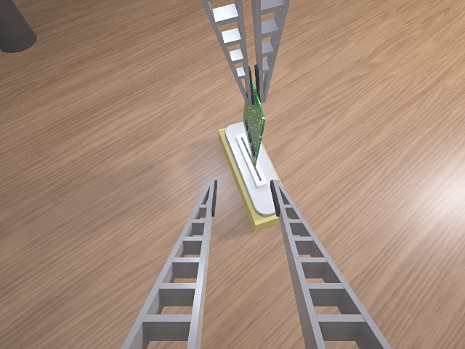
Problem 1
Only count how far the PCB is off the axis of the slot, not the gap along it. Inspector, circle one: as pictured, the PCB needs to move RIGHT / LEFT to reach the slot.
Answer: Right

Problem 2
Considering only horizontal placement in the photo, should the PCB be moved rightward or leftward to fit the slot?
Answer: It should be moved rightward.

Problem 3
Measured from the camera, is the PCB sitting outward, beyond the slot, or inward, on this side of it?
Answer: Outward

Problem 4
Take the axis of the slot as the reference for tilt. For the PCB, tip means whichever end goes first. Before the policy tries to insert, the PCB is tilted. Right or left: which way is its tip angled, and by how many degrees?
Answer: Left, 2 degrees

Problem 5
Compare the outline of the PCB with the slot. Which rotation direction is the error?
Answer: Clockwise

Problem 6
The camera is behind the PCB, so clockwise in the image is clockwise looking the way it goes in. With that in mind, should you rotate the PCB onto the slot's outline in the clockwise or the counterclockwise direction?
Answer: Rotate it in the counterclockwise direction.

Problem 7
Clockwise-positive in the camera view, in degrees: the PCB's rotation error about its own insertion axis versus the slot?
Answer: 9°
